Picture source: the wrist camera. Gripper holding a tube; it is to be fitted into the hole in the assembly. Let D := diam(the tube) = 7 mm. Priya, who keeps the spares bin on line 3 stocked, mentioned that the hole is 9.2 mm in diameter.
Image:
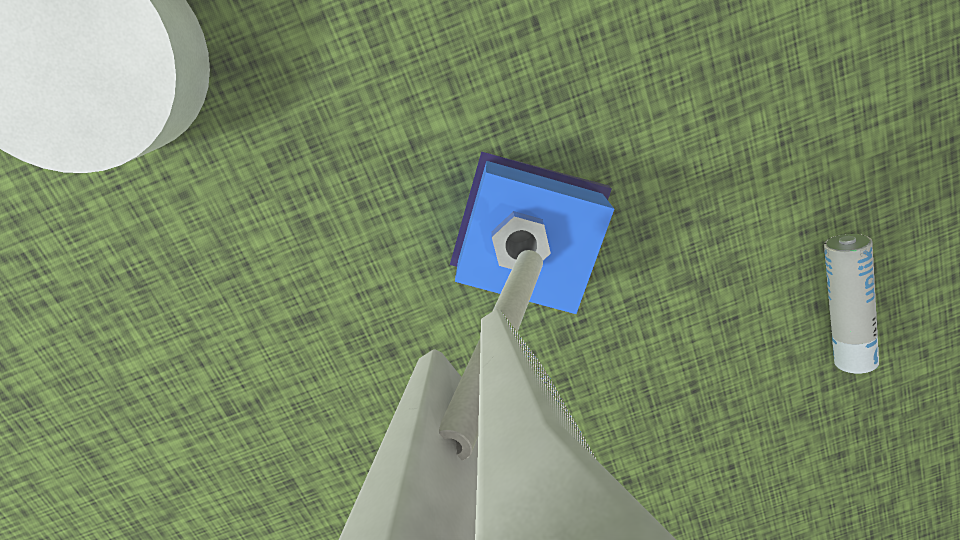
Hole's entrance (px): (521, 245)
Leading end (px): (529, 262)
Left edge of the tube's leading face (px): (517, 262)
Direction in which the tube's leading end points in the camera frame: [0.26, -0.47, 0.84]
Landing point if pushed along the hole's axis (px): (526, 244)
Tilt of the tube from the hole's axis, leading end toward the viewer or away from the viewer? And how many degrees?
7 degrees toward
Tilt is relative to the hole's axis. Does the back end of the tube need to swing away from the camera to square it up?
No
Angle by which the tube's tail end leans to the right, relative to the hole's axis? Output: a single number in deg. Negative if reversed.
-16
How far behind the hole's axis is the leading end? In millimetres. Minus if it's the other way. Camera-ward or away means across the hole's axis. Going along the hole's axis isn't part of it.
-0.1
